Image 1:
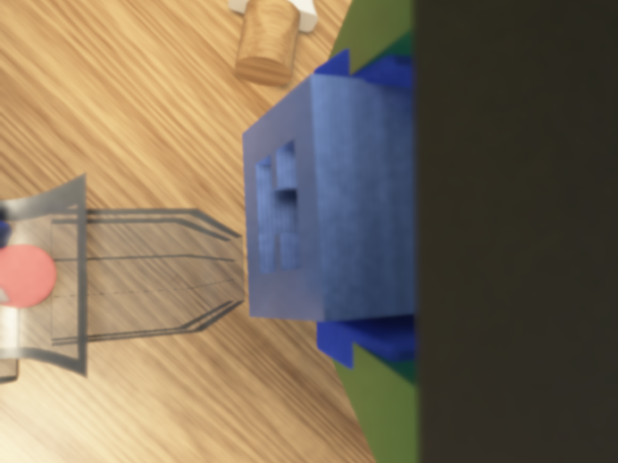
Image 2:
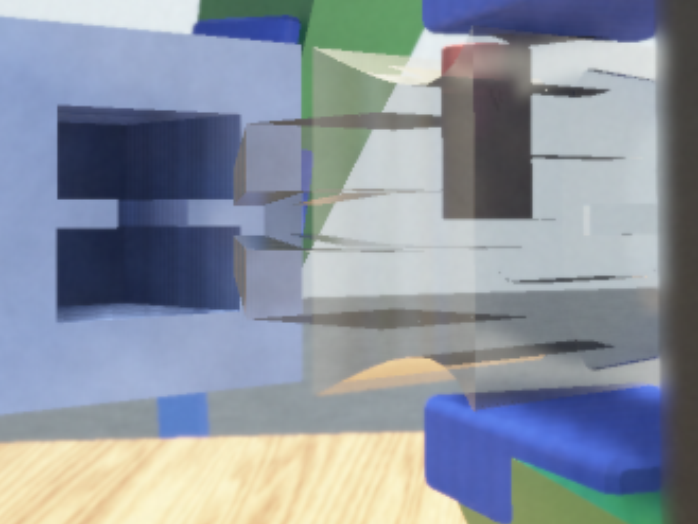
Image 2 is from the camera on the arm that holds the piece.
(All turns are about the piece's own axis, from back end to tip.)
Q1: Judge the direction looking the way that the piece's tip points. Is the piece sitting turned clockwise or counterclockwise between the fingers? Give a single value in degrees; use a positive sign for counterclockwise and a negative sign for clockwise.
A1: 0
